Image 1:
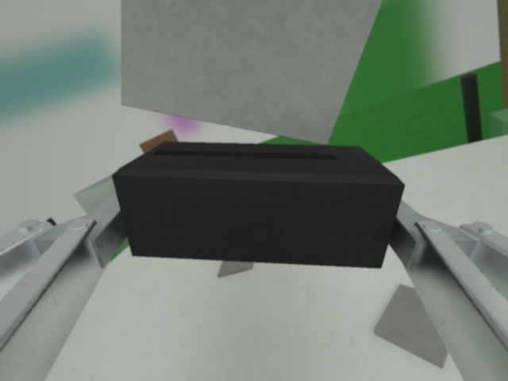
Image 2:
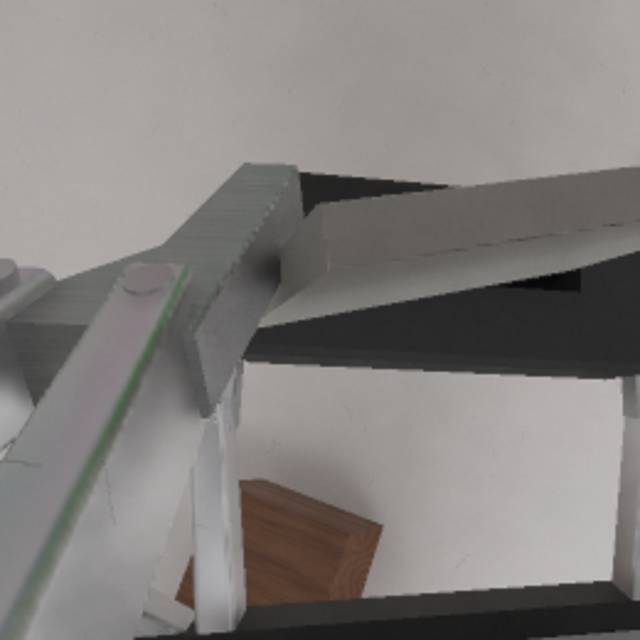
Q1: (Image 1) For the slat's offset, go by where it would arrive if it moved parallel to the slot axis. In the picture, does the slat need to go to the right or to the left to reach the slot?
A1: It needs to go to the right.
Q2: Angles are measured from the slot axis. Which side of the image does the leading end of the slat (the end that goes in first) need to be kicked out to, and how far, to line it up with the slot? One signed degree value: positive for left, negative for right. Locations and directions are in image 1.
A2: -13°
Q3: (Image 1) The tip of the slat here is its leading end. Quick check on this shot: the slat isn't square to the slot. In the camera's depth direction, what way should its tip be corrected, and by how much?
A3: Toward the camera, 3°
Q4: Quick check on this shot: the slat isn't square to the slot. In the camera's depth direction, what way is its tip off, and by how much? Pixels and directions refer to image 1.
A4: Away from the camera, 3°
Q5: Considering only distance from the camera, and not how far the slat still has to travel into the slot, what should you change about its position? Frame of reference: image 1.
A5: Move it farther from the camera
